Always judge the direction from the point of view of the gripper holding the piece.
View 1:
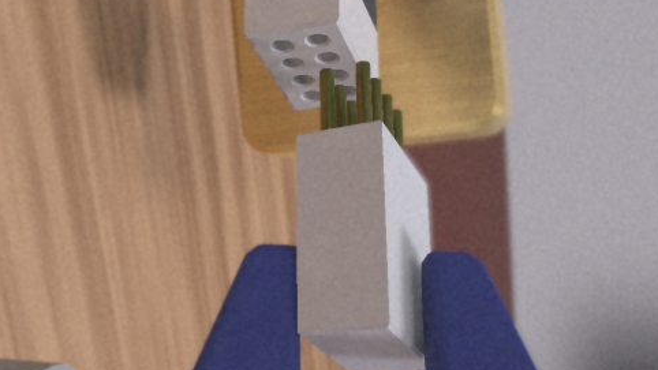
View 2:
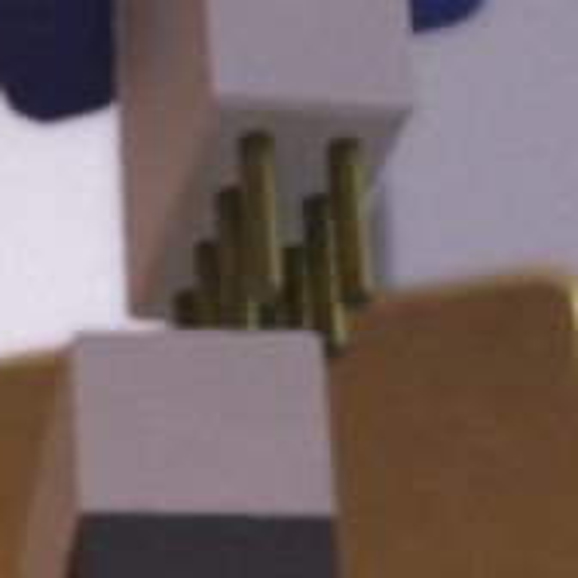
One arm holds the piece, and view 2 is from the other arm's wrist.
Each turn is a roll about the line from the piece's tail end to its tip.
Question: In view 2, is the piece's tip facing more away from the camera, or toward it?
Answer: toward

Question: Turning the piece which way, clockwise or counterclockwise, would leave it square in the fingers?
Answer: clockwise

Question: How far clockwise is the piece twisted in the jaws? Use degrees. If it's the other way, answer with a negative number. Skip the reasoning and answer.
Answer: -28
